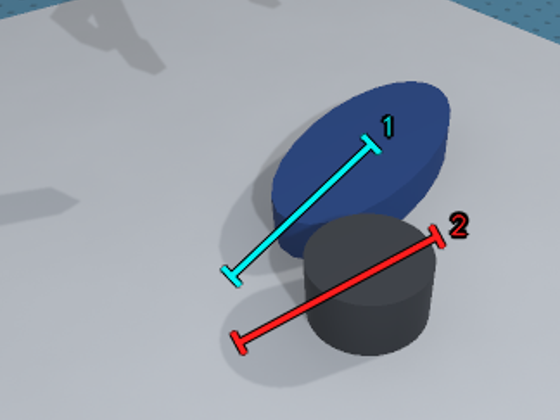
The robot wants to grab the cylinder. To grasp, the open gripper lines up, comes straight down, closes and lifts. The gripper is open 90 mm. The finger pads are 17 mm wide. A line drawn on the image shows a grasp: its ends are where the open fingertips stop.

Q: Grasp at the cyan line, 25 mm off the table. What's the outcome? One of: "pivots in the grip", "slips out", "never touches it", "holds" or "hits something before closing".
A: never touches it
